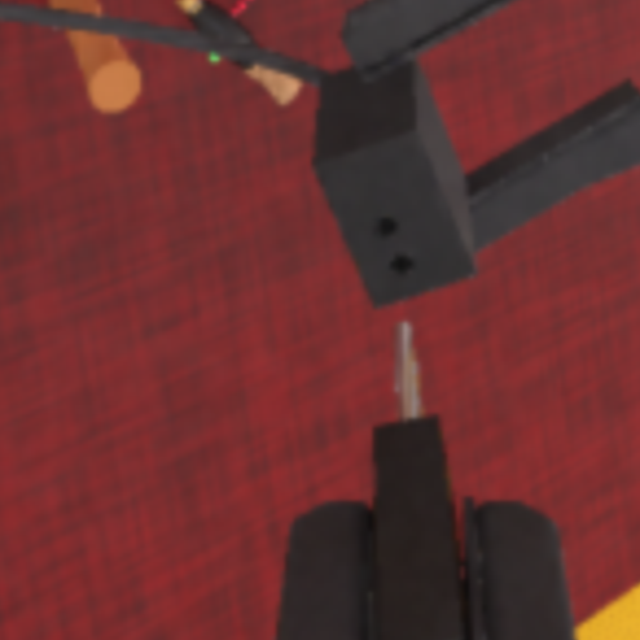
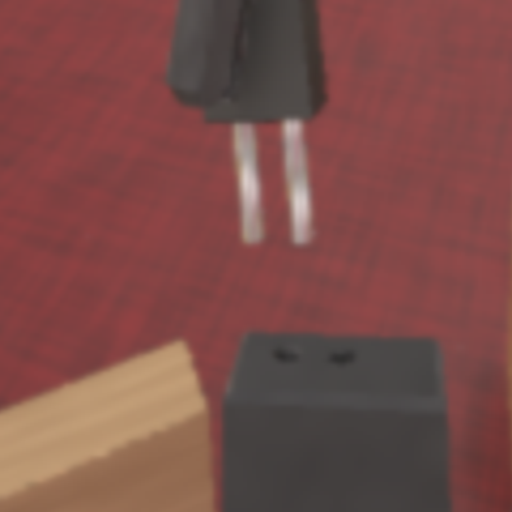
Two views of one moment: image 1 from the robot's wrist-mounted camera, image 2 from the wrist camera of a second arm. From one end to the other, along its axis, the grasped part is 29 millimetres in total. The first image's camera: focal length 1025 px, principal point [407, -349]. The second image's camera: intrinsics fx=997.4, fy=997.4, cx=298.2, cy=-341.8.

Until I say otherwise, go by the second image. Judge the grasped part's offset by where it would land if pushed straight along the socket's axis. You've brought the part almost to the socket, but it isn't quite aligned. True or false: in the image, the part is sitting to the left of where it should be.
True

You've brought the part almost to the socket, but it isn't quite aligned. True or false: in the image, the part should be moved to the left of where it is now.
False

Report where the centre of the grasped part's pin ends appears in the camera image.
[278, 238]

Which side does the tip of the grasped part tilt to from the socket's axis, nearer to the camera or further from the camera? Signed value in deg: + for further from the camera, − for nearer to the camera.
0

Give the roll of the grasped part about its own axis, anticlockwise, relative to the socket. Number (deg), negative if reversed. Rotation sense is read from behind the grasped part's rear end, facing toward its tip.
-12

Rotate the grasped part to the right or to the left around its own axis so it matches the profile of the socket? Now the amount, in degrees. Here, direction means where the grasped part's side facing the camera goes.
Right, 12°

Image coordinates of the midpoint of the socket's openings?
[314, 355]

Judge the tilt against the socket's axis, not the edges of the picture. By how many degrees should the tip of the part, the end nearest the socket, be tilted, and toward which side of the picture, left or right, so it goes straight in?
6° to the left

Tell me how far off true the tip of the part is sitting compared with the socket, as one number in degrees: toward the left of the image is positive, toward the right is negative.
-6°

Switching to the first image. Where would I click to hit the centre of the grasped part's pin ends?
[404, 348]

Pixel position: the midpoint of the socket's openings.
[393, 246]

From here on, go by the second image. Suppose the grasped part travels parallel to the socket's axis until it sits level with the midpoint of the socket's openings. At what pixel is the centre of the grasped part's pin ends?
[278, 352]

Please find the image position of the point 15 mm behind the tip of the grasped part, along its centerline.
[263, 76]

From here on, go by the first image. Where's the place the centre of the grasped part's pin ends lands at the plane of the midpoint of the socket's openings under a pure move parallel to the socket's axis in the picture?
[402, 272]

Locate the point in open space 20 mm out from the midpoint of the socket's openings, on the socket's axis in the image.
[396, 410]

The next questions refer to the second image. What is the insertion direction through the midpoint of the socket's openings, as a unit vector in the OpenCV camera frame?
[0.00, 0.98, -0.19]

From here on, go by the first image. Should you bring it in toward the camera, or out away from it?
In toward the camera

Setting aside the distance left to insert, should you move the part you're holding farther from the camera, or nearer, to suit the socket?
Nearer

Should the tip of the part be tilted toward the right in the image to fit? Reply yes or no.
yes

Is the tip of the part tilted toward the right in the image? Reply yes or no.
no
